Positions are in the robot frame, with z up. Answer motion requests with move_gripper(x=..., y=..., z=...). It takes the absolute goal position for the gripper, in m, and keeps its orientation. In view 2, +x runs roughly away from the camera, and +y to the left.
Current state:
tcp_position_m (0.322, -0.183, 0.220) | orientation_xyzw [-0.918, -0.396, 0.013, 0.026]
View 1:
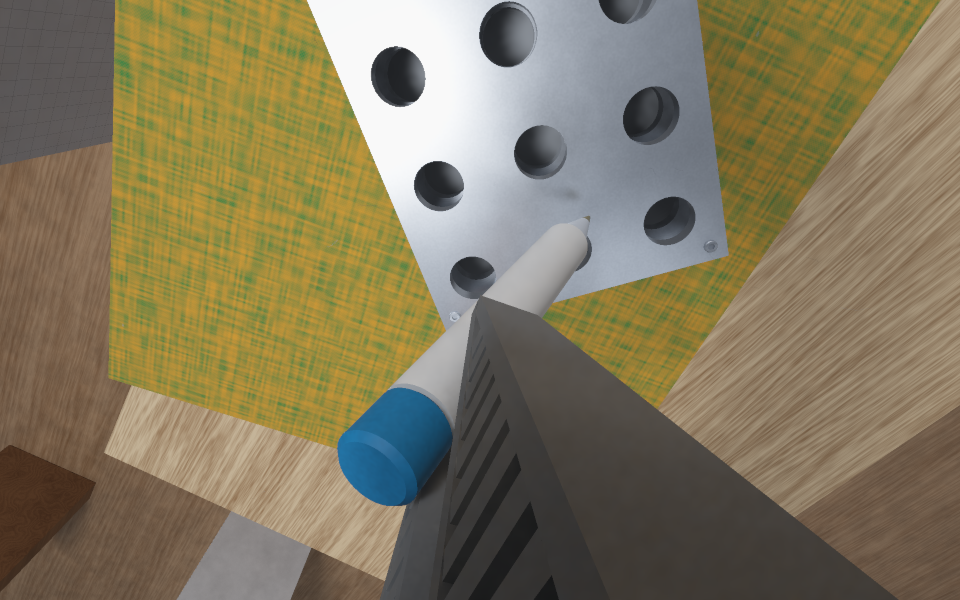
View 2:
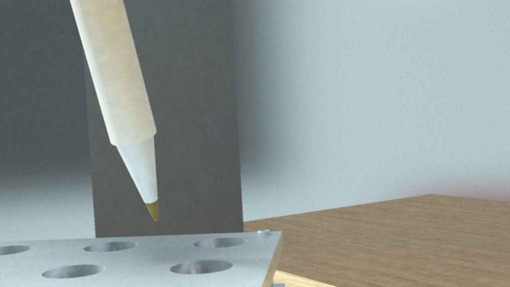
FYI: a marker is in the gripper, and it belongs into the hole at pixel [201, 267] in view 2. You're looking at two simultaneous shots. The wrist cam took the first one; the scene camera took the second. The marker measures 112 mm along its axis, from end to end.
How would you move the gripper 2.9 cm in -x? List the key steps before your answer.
Now at (0.322, -0.183, 0.220)
Move by (-0.029, 0.000, 0.000)
x: 0.322 - 0.029 = 0.293
y: -0.183 + 0.000 = -0.183
z: 0.220 + 0.000 = 0.220
Answer: move_gripper(x=0.293, y=-0.183, z=0.220)
